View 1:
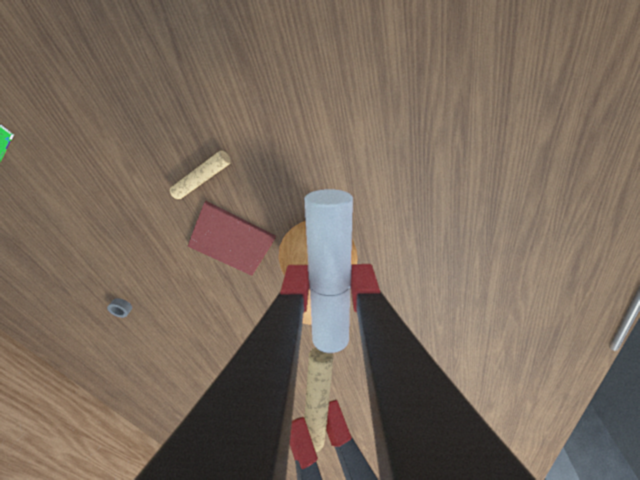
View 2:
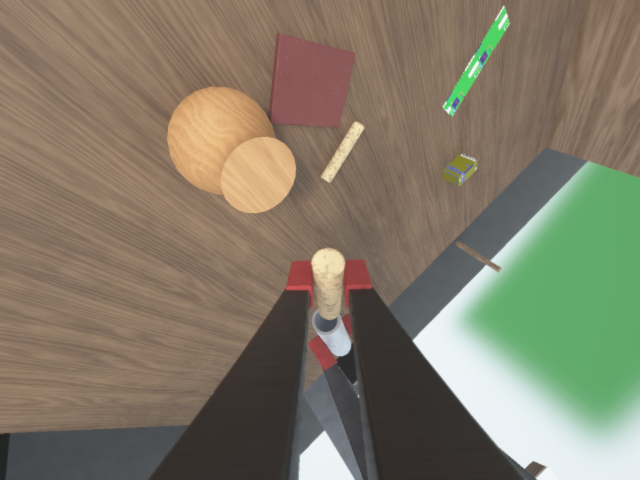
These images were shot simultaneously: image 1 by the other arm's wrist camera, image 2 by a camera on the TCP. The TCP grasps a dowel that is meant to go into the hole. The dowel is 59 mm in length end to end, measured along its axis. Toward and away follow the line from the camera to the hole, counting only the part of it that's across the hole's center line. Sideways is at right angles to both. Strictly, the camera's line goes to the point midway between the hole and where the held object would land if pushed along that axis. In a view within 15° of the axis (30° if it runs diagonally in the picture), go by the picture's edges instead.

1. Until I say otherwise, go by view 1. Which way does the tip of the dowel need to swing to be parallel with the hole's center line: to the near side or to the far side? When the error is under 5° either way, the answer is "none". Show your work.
Tip at (321, 354)
50 mm back along its center line: (314, 430)
If it were straight, that would be at (323, 419)
The difference has a component of 11.3 px to the near side
At about 1.98 px/mm, that's 11.3 / 1.98 = 5.7 mm
Its rear end leans asin(5.7 / 50) = 7° that way, so its tip points to the far side
Final answer: near side
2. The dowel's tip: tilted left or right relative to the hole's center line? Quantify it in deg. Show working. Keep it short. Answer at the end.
Tip at (321, 354)
50 mm back along its center line: (314, 430)
If it were straight, that would be at (323, 419)
The difference has a component of 9.3 px left
At about 1.91 px/mm, that's 9.3 / 1.91 = 4.9 mm
Its rear end leans asin(4.9 / 50) = 6° that way, so its tip points right
Final answer: right, 6°
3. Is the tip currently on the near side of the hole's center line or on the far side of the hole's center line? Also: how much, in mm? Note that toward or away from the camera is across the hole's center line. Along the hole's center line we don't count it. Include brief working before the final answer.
View 1: tip at (321, 354), hole at (330, 337)
View 2: tip at (329, 309), hole at (326, 320)
Let g be the gap along the axis, d the offset away from view 1's camera, and s the offset to the right in view 1
s ≈ -4.2 mm
In view 1 it looks 7.0 mm out along the axis: 0.69 g - 0.73 d - 0.02 s = 7.0
In view 2 it looks 3.8 mm out along the axis: 0.31 g + 0.95 d - 0.06 s = 3.8
Solving: g = 10.4 mm, d = 0.3 mm
Final answer: far side, 0.3 mm
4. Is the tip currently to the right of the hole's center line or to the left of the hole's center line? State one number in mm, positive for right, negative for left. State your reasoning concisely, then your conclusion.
Tip at (321, 354), hole at (330, 337)
Gap along the axis ≈ 10.5 mm
Pushed straight in, it lands at (320, 337)
Its miss has a component of 9.8 px left
Scale that way ≈ 2.31 px/mm
Offset = 9.8 / 2.31 = 4.2 mm
Final answer: -4.2
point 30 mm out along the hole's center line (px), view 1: (331, 383)
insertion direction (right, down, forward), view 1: [-0.03, -0.88, -0.47]
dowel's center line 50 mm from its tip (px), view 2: (328, 271)
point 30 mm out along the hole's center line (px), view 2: (315, 301)
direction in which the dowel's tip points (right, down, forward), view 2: [0.03, 0.48, 0.88]
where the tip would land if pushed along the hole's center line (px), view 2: (332, 315)
